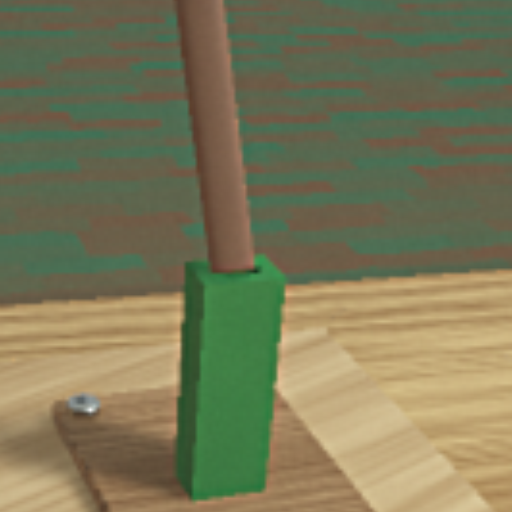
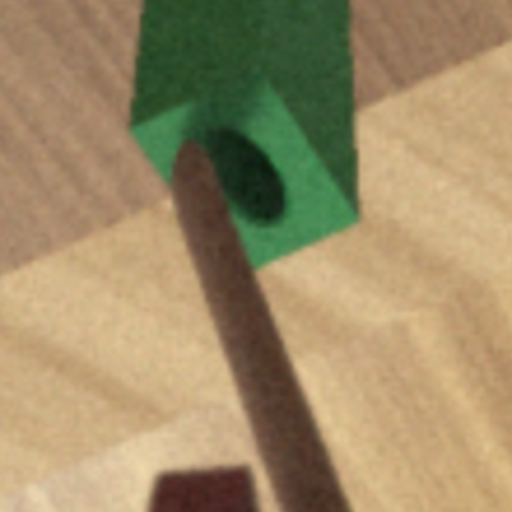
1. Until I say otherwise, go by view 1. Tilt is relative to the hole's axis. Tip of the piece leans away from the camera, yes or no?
No
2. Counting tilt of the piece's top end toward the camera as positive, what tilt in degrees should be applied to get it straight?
11.9°
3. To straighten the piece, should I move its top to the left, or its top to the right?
Top to the right
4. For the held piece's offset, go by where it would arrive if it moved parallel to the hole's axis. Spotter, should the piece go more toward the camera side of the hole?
No
